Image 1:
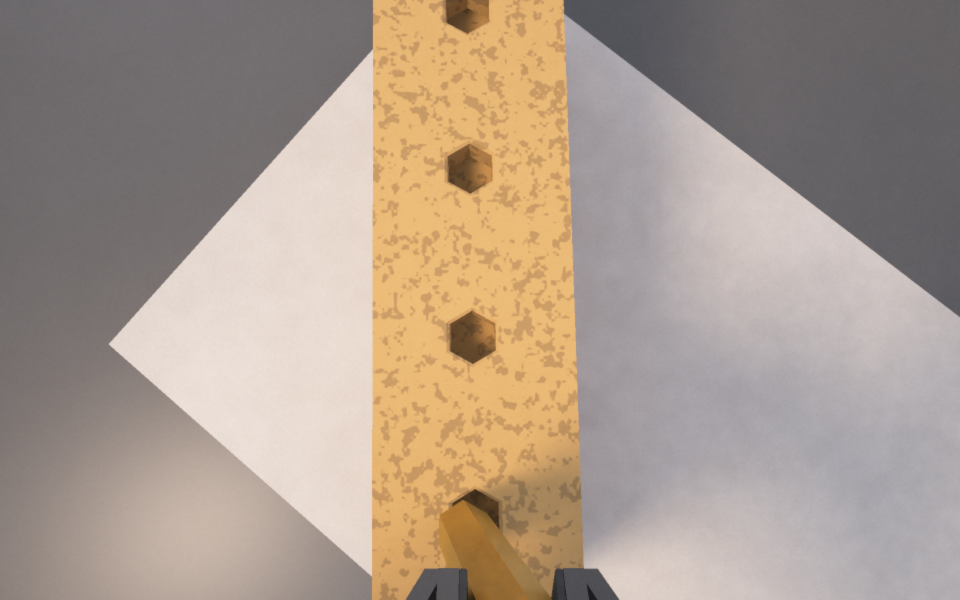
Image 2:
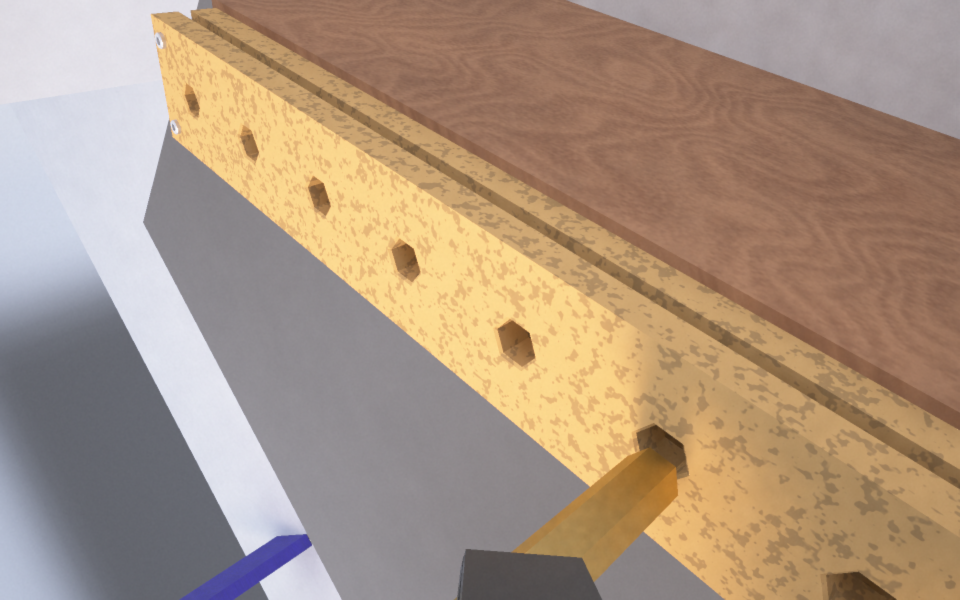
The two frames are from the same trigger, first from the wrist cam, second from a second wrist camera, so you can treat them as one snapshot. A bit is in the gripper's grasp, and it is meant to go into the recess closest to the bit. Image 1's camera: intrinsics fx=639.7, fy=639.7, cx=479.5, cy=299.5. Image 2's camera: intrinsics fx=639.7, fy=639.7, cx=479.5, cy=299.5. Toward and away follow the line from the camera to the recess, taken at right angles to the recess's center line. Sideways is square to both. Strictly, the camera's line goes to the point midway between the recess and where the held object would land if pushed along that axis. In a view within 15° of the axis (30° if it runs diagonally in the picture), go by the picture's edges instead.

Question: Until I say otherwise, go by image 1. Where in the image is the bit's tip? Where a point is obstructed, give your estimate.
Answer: [462, 527]
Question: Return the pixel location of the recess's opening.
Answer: [475, 517]
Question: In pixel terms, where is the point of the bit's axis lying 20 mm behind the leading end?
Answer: [482, 563]
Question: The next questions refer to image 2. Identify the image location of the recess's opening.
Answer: [659, 453]
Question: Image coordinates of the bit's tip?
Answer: [653, 473]
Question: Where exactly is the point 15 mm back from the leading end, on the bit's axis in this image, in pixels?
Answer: [602, 520]
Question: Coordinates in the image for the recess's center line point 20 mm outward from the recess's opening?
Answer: [580, 528]
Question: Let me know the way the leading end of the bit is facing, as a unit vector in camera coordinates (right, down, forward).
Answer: [0.66, -0.24, 0.71]
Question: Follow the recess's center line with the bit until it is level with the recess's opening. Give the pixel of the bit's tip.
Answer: [661, 466]
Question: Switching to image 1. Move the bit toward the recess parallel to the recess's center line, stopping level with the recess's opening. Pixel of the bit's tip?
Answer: [463, 524]
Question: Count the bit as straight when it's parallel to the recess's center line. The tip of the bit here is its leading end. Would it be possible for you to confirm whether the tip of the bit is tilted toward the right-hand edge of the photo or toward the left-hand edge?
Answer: It is tilted toward the left-hand edge.
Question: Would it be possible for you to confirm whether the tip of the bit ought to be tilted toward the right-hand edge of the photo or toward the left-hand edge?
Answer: It ought to be tilted toward the right-hand edge.
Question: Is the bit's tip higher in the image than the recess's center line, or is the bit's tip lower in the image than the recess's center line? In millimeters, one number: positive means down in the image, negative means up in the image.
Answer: 1
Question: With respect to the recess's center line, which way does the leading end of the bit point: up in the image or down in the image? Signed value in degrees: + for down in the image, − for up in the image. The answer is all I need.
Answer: -1
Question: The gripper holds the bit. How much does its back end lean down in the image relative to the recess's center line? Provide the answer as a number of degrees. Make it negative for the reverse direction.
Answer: 1
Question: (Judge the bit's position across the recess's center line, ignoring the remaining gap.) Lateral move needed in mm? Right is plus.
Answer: 2 mm
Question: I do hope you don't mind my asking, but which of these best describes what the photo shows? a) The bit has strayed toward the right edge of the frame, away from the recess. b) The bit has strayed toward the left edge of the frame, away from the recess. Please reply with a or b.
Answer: b
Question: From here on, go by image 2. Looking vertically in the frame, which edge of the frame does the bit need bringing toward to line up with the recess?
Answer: The top edge
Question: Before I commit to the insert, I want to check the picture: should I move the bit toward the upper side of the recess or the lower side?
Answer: Move it toward the upper side in the picture.
